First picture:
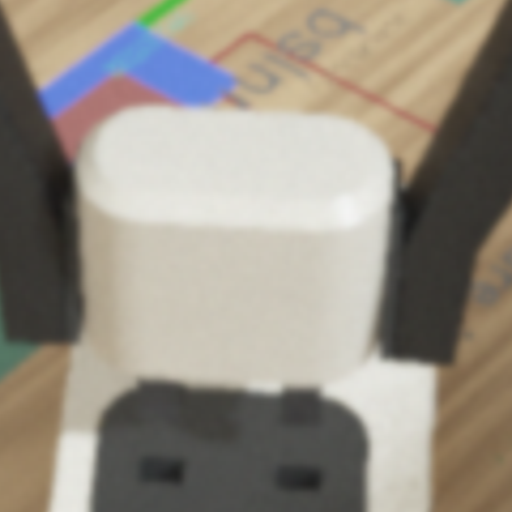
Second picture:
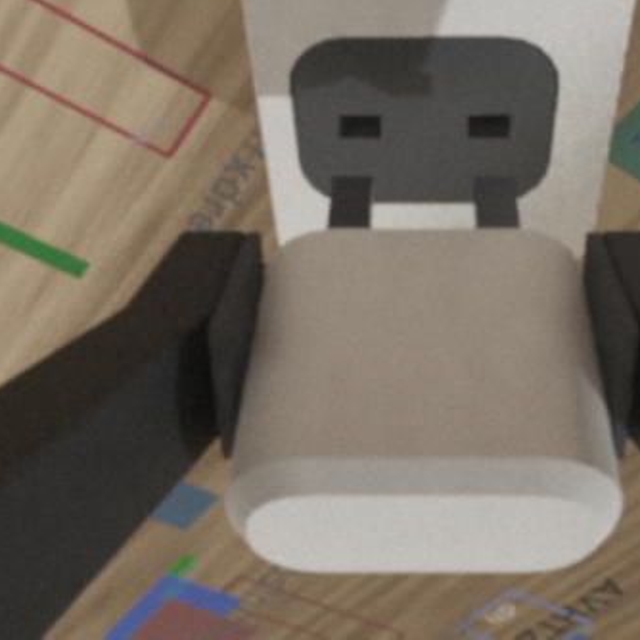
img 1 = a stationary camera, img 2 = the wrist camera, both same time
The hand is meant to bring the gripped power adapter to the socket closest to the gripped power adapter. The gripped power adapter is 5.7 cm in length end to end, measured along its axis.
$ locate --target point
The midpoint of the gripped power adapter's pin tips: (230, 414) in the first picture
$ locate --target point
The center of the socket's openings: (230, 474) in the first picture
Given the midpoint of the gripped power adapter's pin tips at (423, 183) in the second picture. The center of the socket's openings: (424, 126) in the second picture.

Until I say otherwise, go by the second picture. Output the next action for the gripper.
It's lined up and straight, so push it straight in.

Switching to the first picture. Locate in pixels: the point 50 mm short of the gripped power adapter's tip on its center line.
(233, 190)

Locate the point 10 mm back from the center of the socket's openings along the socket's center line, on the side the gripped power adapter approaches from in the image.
(230, 435)

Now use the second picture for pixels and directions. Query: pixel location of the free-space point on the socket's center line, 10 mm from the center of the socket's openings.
(424, 164)

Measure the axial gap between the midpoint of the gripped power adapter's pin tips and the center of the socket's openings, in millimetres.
15 mm

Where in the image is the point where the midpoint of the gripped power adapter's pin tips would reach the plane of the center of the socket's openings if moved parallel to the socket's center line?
(423, 125)

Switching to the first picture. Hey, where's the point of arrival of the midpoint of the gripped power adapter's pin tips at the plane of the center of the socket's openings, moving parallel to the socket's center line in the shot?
(229, 472)
